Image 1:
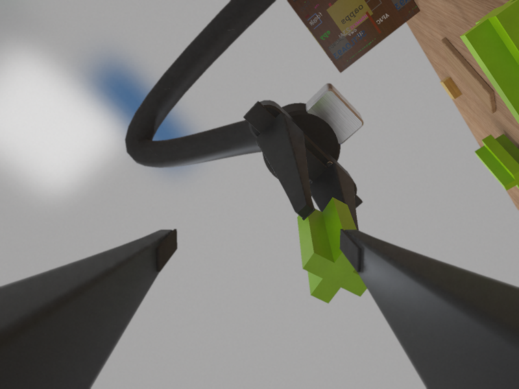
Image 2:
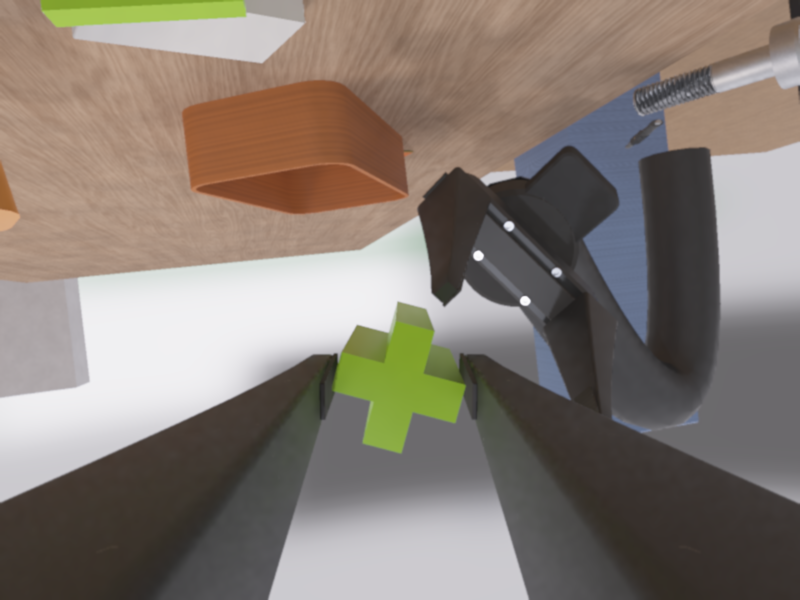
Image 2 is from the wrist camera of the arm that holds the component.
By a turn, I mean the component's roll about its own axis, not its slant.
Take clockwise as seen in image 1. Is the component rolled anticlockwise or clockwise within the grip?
anticlockwise
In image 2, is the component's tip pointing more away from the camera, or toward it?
away
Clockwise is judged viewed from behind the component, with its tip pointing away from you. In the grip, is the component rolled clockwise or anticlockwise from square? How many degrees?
15° clockwise
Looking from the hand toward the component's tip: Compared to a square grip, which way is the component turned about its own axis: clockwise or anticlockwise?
clockwise
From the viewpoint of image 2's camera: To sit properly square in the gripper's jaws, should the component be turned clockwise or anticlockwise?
anticlockwise
